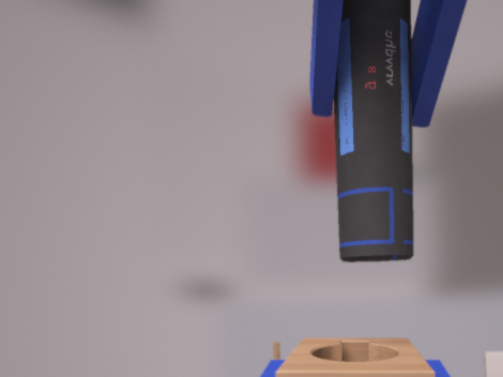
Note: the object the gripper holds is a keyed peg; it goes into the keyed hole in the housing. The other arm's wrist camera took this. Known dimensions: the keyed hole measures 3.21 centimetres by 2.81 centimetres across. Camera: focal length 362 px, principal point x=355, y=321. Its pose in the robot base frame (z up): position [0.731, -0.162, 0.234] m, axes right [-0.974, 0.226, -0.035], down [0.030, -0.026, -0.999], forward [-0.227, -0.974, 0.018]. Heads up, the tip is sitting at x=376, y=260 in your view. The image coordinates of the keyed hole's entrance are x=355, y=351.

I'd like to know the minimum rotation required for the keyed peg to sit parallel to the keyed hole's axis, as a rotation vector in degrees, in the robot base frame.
[0, -2, 0]
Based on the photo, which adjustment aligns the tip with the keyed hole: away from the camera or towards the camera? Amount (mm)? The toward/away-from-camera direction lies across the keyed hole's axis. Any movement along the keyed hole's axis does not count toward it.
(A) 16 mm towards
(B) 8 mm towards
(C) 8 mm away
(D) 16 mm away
B
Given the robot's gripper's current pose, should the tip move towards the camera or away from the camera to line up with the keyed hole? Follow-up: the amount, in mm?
8 mm towards
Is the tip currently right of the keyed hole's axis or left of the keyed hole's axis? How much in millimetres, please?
7 mm right
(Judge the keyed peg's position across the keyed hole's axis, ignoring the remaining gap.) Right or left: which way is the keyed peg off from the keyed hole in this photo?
It's off to the right.
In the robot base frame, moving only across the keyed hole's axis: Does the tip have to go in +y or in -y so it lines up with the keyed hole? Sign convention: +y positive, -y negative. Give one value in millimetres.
6
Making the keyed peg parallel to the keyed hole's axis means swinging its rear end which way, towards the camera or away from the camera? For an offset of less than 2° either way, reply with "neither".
neither
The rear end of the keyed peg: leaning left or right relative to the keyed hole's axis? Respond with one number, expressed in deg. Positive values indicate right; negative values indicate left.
-2
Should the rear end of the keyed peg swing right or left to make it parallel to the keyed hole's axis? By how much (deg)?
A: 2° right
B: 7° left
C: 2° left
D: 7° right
A
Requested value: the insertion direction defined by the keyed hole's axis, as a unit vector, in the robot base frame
[0.00, -0.15, -0.99]
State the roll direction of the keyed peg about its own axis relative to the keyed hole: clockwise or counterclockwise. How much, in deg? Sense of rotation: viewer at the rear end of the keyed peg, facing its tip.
1° clockwise
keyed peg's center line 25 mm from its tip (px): x=374, y=182
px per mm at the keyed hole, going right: 3.1
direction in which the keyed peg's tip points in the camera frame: [0.03, 0.99, 0.13]
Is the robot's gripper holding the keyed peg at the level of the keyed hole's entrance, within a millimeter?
no
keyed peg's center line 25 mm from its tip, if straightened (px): x=377, y=182
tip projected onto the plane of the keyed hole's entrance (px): x=376, y=346
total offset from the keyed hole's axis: 10 mm
